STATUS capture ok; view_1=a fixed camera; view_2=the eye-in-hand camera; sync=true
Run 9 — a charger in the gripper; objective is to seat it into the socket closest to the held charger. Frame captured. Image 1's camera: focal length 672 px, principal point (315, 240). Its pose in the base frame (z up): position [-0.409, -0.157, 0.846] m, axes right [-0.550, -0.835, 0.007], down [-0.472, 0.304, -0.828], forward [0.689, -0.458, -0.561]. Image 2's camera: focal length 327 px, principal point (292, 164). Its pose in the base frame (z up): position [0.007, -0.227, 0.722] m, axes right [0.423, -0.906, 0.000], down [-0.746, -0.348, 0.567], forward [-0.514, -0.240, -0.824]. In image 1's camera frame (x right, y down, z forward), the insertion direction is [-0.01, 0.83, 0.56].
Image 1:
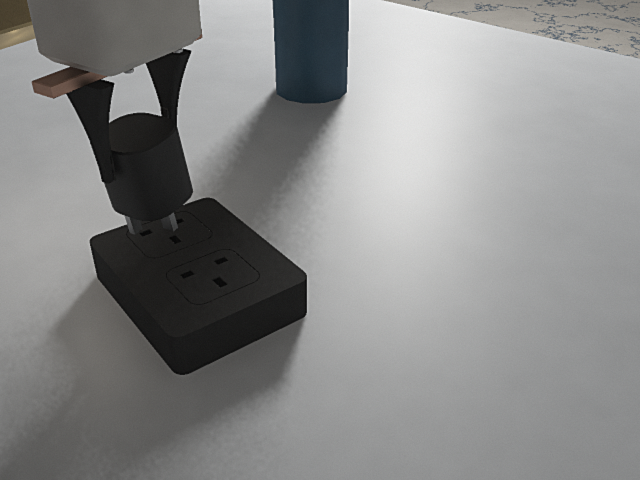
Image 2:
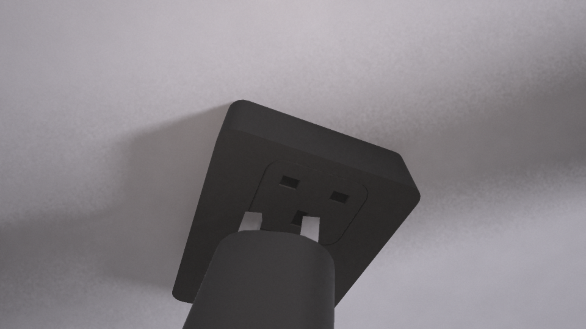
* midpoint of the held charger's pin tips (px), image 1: (161, 225)
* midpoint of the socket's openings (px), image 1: (169, 233)
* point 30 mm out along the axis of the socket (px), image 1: (163, 190)
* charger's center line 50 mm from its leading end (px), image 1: (139, 151)
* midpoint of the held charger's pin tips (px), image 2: (282, 235)
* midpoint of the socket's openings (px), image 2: (305, 206)
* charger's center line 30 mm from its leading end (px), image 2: (269, 302)
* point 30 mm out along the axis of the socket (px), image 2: (308, 265)
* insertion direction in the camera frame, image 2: [0.00, -0.57, 0.82]
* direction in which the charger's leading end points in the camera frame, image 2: [0.12, -0.52, 0.84]
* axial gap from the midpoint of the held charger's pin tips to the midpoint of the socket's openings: 12.7 mm
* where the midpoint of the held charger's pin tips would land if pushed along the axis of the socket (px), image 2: (283, 213)
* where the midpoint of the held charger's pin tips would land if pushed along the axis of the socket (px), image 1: (163, 243)
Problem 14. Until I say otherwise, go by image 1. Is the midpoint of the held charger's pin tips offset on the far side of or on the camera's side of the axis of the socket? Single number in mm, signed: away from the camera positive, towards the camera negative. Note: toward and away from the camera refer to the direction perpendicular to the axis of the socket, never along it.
-9.5
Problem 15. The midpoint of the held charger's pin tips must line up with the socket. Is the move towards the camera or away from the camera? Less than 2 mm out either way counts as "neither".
away
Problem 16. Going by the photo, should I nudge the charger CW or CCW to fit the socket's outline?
Nudge it 21° CW.
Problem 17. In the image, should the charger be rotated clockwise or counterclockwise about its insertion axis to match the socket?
clockwise
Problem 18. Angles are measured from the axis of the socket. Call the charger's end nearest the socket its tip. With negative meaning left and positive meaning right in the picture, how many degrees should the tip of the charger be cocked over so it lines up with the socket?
-7°
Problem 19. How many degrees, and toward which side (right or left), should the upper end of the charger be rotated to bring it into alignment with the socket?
7° to the right
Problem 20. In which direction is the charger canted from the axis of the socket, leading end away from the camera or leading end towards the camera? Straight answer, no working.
away
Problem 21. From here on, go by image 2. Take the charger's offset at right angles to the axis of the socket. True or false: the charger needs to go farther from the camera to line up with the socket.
False
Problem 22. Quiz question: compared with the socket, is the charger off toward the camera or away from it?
Away from it
